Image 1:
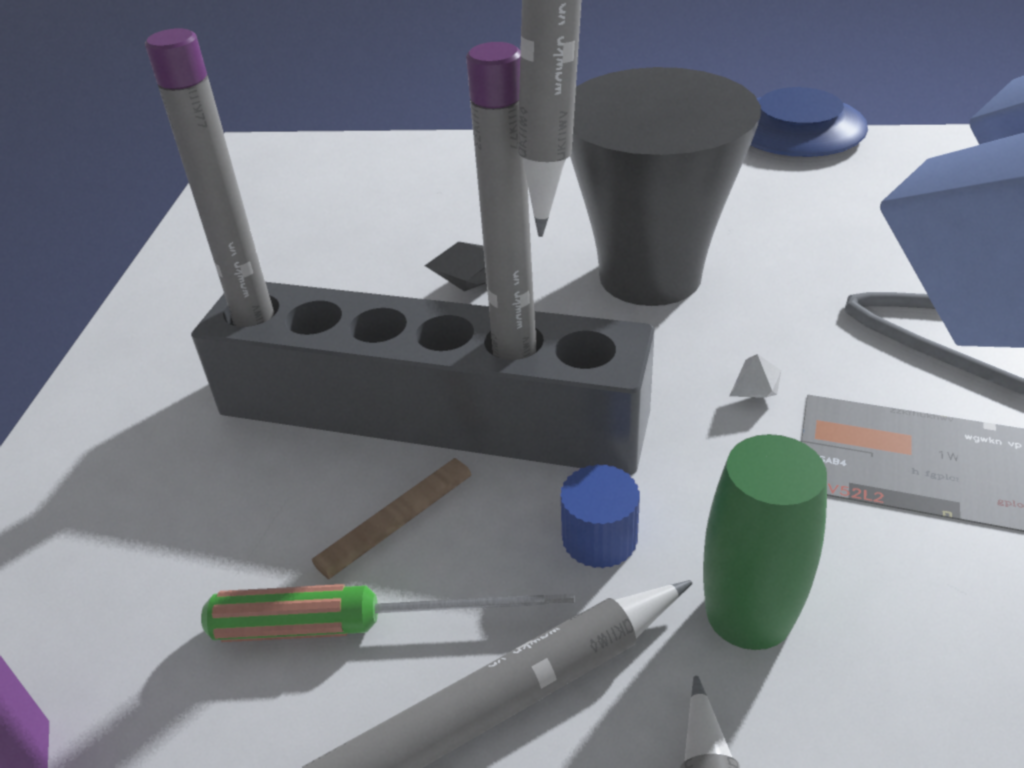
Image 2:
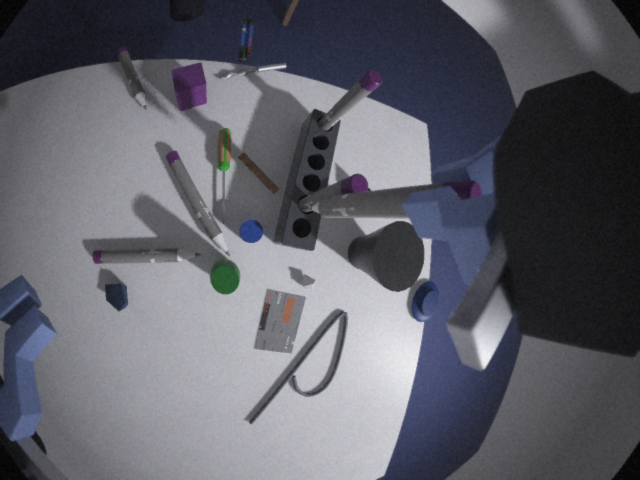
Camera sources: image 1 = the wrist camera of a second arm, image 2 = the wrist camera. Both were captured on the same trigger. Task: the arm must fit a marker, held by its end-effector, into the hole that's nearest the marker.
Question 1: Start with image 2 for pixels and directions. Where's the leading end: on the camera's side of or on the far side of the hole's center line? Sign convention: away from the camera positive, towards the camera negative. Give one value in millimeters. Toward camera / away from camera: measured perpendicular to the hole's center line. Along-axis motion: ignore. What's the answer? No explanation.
-7.1
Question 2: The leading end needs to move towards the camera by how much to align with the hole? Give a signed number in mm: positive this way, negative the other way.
-7.1
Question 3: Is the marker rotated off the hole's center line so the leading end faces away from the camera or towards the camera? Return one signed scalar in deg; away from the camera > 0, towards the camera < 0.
-5
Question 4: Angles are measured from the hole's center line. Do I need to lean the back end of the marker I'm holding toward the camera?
Yes.
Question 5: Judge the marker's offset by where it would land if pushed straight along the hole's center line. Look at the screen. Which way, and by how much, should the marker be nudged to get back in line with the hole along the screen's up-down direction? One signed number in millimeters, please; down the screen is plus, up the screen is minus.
+16.7 mm
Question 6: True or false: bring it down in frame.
True
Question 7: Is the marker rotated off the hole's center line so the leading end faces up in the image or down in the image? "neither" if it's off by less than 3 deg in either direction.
Up
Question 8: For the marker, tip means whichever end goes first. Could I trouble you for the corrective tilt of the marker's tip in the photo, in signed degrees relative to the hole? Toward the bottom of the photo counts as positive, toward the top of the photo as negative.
+6°
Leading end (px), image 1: (540, 235)
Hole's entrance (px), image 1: (585, 349)
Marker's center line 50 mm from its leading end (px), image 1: (547, 81)
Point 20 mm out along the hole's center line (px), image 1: (585, 306)
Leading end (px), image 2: (310, 208)
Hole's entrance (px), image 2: (301, 227)
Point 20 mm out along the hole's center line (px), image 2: (308, 227)
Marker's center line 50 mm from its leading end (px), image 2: (342, 206)
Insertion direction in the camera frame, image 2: [-0.39, 0.00, 0.92]
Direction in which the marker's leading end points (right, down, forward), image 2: [-0.49, -0.08, 0.87]
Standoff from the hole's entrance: 56.8 mm
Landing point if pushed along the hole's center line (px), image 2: (292, 214)
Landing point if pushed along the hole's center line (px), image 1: (546, 368)
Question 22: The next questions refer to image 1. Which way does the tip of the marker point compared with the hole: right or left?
Left
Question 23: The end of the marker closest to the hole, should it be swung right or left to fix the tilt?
It should be swung right.
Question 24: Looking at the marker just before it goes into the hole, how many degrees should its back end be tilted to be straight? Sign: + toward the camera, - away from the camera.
+6°
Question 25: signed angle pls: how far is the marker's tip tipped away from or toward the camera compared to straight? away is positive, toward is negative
-6°
